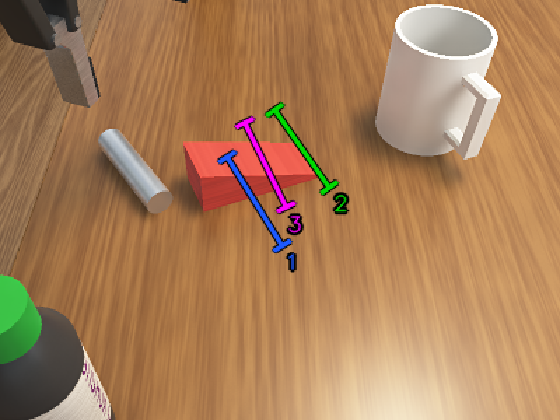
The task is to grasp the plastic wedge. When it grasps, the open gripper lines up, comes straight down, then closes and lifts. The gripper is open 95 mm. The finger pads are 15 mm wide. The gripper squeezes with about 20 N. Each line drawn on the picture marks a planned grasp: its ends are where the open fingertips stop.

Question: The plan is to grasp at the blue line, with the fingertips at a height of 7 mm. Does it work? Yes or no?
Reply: Yes
